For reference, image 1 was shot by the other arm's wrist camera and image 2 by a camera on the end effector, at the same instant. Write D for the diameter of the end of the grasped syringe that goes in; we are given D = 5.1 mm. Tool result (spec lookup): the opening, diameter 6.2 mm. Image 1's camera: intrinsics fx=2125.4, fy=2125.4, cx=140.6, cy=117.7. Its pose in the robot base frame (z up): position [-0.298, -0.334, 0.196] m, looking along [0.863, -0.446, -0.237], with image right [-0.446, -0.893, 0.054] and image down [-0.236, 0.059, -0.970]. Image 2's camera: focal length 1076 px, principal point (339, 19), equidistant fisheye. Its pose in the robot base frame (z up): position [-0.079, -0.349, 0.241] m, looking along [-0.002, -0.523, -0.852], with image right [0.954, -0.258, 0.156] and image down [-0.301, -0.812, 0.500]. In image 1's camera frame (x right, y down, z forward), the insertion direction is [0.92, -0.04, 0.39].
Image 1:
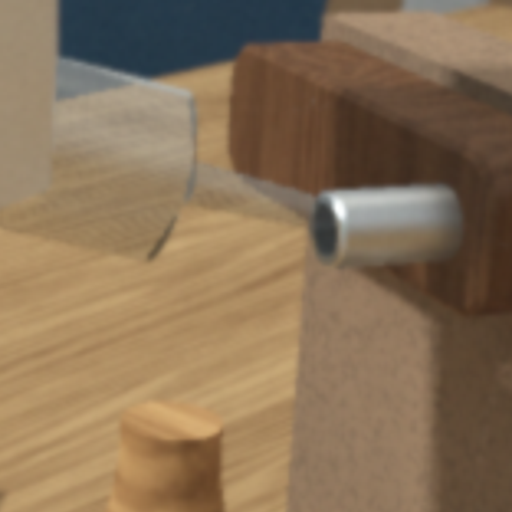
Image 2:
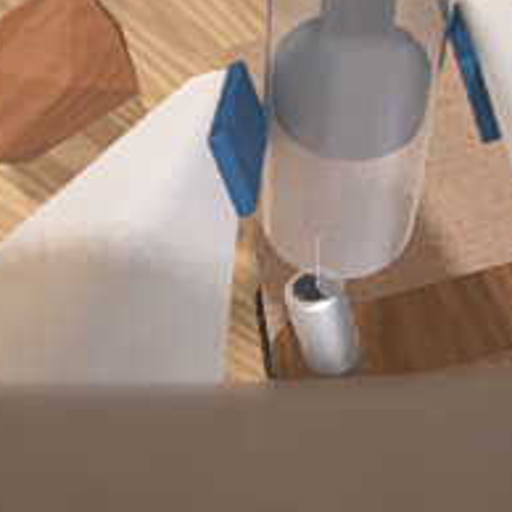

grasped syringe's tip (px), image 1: (308, 211)
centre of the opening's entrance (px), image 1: (325, 230)
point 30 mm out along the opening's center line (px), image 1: (86, 248)
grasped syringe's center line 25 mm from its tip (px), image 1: (108, 162)
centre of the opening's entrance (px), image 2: (312, 286)
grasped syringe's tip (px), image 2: (330, 285)
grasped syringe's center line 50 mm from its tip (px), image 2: (353, 51)
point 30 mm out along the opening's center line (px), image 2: (264, 134)
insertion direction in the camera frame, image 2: [0.20, 0.83, 0.52]
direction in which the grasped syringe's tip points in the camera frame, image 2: [-0.06, 0.72, 0.69]
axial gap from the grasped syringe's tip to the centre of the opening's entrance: 0.8 mm
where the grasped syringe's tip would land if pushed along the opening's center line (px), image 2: (331, 289)
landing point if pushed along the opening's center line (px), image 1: (315, 211)
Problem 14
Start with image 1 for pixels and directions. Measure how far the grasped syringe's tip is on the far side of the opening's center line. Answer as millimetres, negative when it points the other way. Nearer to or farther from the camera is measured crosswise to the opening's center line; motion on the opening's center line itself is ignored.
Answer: 2.2
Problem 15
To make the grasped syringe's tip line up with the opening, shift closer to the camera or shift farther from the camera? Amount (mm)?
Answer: closer, 2.2 mm
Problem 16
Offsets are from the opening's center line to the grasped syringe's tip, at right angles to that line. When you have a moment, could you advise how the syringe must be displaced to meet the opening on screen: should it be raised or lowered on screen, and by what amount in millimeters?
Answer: Lowered, 2.3 mm
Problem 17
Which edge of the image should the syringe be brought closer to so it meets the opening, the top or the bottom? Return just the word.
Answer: bottom
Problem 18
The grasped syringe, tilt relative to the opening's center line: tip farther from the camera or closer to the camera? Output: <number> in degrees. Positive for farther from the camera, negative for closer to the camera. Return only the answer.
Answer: -8
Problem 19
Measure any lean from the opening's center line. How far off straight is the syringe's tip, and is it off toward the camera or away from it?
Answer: 8°, toward the camera
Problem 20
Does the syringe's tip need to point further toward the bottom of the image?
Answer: No
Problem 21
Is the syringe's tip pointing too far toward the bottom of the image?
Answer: Yes
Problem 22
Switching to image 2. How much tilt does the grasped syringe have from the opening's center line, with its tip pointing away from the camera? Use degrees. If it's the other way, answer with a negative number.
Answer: 15
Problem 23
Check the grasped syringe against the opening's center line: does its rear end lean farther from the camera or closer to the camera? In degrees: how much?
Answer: closer, 15°
